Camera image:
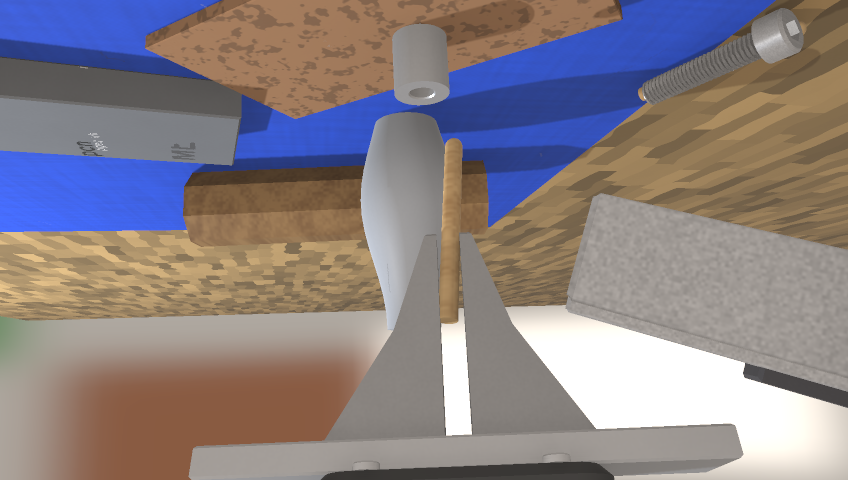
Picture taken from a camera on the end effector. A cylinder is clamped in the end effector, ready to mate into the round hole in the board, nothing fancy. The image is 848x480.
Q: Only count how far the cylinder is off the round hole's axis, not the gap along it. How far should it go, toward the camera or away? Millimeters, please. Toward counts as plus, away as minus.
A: +7 mm
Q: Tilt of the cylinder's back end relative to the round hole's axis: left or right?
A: Left
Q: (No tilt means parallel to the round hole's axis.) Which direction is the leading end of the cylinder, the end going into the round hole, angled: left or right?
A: right
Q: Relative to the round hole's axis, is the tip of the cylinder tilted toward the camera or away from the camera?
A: Away
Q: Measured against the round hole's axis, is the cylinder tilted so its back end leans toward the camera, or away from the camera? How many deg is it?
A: Toward, 16.1 degrees
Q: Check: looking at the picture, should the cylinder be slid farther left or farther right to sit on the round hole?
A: Farther left
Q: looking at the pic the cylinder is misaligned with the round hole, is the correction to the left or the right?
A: to the left
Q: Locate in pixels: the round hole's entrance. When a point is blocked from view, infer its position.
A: [422, 93]
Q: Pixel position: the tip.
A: [454, 139]
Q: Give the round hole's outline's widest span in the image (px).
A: 24 px
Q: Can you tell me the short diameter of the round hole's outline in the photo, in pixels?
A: 10 px
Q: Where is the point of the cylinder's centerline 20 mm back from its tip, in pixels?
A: [451, 205]
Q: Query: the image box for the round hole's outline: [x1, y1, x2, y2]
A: [410, 88, 434, 98]
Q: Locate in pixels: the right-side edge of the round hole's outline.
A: [434, 92]
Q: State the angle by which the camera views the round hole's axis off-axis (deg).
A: 65.0 degrees
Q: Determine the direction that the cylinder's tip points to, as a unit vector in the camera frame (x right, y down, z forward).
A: [0.05, -0.89, 0.46]
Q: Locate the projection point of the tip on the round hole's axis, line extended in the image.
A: [423, 131]
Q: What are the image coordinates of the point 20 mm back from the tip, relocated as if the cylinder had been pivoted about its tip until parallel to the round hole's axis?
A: [458, 214]
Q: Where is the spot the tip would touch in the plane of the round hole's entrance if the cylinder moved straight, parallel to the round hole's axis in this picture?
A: [451, 103]
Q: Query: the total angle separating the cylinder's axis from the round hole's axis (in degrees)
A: 16.8 degrees
